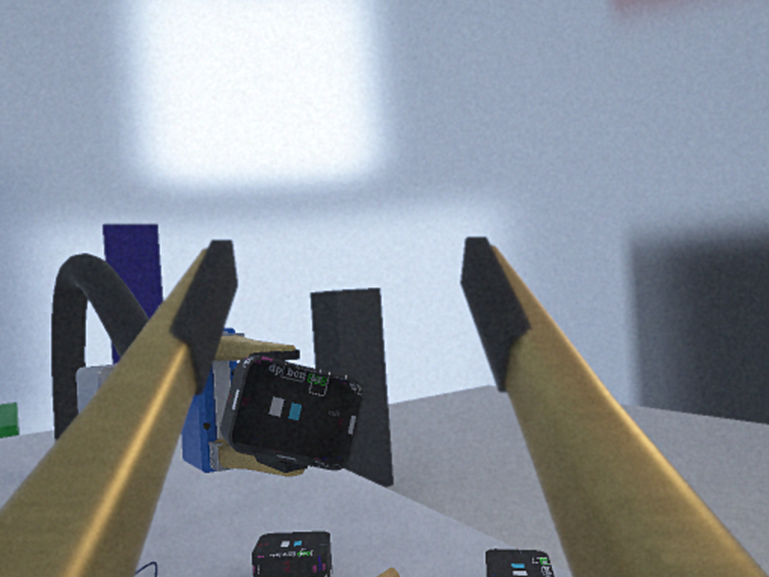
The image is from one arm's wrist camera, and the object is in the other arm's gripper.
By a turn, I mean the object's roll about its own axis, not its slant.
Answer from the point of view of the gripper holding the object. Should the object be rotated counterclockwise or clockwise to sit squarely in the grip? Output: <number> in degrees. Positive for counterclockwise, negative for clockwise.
-18
